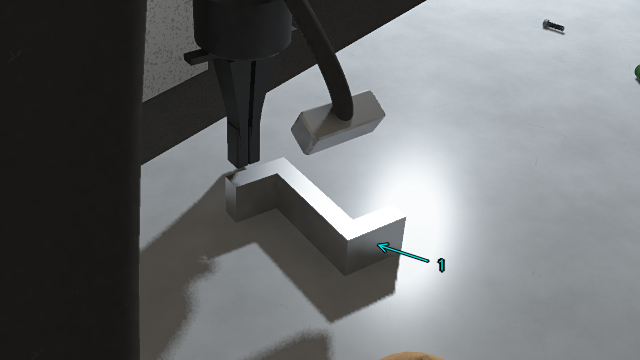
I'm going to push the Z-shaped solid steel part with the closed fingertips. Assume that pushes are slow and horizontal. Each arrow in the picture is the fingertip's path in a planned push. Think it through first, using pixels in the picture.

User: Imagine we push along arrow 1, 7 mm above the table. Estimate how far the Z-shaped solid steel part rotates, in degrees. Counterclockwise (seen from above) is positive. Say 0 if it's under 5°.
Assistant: Center of mass: [312, 213]
Path: [427, 261] to [378, 245]
Looking along the push, its line passes 1 mm right of the center of mass.
That leaves almost no lever to turn it.
Answer: 0
